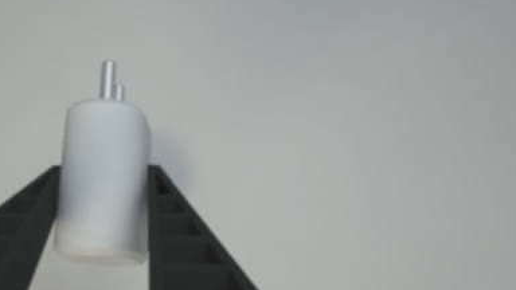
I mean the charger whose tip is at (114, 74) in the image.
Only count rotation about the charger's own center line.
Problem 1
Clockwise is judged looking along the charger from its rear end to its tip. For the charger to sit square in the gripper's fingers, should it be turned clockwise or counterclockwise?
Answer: clockwise
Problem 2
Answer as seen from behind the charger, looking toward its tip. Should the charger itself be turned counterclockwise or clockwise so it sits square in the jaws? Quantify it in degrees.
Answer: clockwise, 6°
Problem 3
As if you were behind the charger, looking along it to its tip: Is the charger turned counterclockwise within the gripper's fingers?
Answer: yes
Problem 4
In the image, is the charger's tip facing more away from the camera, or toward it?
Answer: away
